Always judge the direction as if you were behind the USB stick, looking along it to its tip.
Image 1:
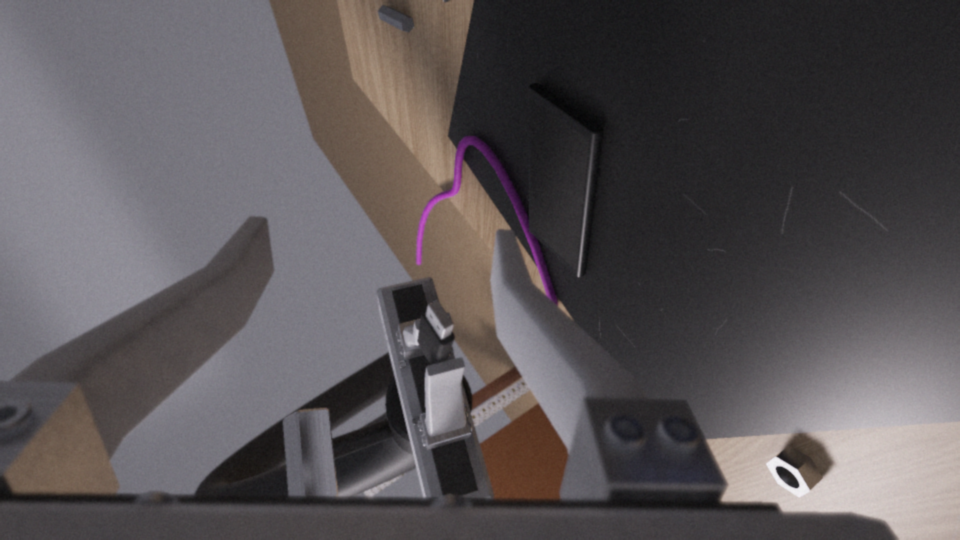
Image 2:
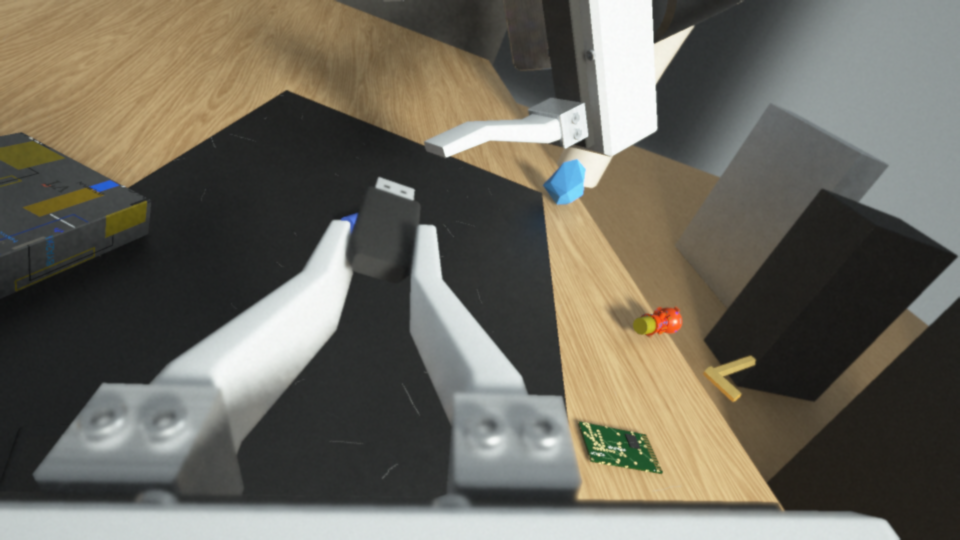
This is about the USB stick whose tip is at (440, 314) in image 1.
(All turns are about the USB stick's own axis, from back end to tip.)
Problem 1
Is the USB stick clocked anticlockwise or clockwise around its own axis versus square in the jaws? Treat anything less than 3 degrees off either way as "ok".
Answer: Clockwise
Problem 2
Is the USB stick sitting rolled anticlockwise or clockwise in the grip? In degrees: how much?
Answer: Clockwise, 17 degrees
